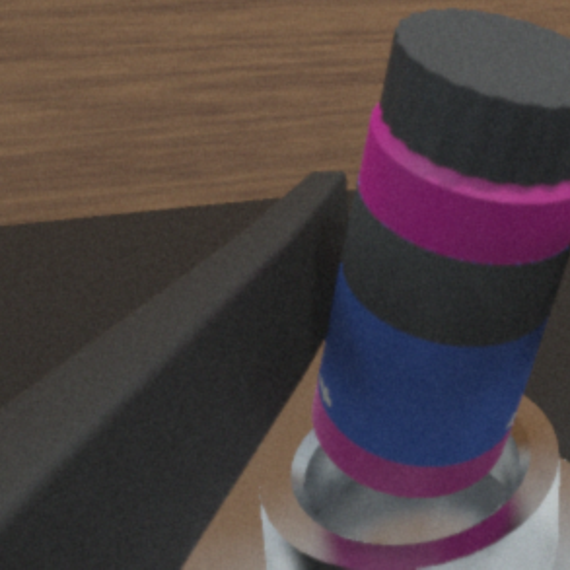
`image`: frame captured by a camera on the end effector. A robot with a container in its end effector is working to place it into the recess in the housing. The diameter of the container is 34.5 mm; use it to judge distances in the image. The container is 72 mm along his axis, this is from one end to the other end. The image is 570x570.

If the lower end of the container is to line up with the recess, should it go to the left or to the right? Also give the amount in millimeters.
Right, 0.3 mm
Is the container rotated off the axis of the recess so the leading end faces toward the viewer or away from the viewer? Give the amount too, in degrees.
Away, 12°
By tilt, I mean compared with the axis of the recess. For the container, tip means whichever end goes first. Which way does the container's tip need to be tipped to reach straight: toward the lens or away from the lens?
Toward the lens, by 12°.
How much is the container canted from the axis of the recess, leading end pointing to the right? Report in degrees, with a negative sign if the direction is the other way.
-13
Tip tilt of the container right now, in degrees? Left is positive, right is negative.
+13°
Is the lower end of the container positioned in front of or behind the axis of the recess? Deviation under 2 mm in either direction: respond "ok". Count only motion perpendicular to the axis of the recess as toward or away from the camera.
ok
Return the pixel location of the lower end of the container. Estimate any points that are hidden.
[410, 421]
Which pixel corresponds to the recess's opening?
[413, 453]
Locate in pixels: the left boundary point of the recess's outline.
[303, 466]
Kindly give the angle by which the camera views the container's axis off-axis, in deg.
44°
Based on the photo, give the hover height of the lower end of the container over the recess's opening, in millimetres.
6.1 mm
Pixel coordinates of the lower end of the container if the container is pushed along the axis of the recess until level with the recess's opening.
[411, 450]
